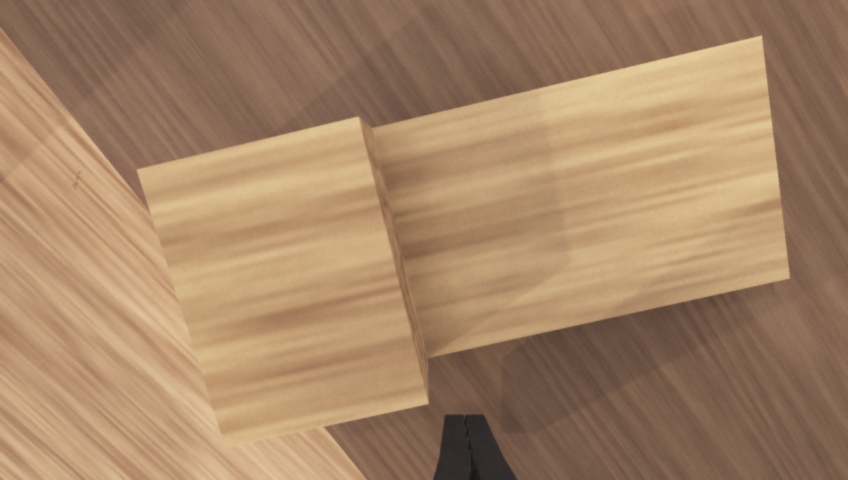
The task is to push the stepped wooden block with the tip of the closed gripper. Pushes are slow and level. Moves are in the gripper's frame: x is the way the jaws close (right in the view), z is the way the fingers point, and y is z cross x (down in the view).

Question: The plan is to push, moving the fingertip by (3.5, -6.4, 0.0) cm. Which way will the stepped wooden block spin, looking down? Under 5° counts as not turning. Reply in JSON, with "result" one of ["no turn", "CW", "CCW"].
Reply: {"result": "CCW"}

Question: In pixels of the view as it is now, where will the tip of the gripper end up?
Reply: (619, 200)

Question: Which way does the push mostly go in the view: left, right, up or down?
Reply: up

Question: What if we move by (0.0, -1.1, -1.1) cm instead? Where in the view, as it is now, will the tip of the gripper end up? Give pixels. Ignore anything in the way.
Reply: (468, 437)
